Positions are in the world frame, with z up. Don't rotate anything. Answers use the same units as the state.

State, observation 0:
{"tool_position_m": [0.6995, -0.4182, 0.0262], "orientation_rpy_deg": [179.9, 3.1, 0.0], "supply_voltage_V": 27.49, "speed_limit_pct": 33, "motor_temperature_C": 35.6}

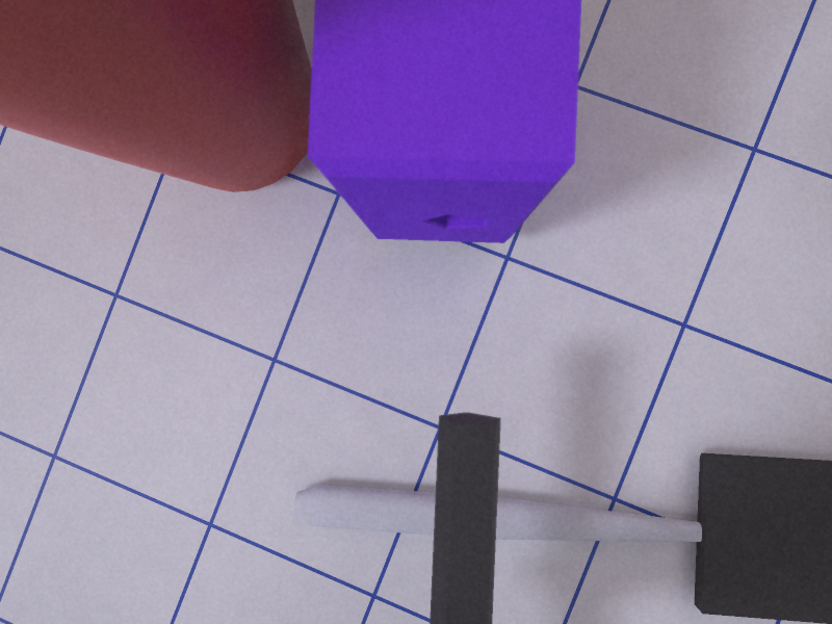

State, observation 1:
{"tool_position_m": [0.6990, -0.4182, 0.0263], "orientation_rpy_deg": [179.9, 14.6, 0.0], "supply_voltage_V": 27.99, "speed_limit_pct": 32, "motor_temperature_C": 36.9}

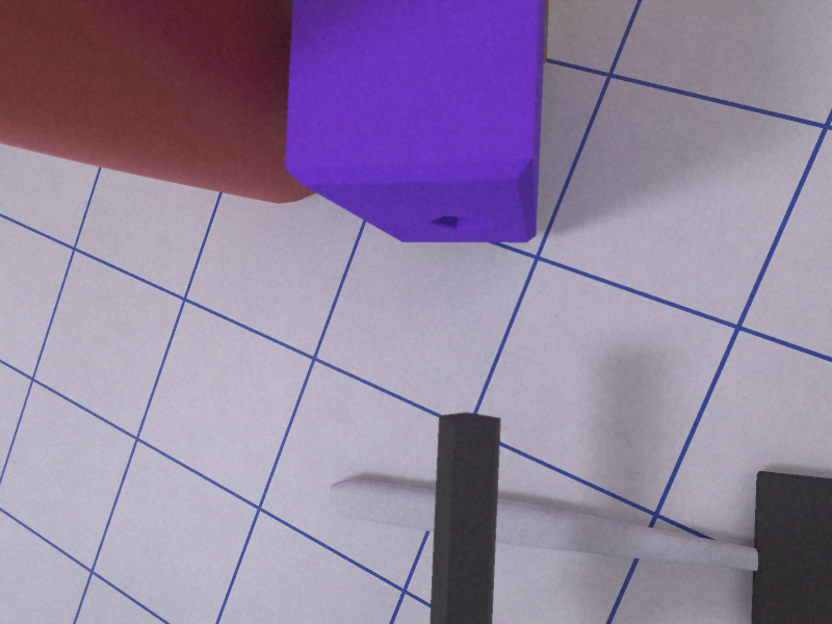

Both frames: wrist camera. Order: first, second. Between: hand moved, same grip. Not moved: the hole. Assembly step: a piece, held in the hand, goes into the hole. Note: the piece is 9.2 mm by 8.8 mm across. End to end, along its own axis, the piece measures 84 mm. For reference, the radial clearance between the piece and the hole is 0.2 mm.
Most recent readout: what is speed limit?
32%
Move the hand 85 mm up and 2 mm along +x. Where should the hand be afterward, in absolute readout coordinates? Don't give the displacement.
[0.7010, -0.4182, 0.1113]
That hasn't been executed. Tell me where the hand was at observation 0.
[0.6995, -0.4182, 0.0262]
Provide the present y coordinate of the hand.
-0.4182
